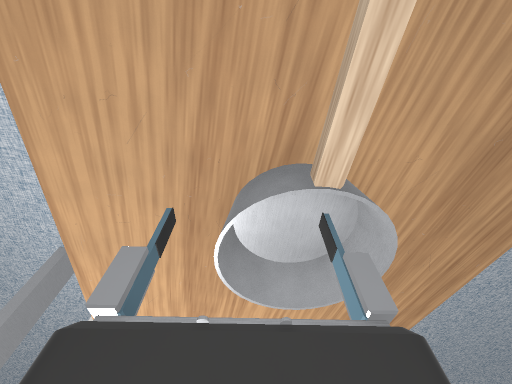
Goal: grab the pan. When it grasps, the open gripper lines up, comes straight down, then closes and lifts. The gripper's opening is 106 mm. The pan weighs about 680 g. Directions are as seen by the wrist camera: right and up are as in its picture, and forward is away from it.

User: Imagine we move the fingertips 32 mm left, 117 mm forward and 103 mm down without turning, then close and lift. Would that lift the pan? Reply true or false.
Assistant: false

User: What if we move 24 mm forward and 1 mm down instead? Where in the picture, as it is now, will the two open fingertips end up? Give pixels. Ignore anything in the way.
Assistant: (185, 212) and (312, 216)

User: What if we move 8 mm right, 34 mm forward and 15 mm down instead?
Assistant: (198, 228) and (318, 231)
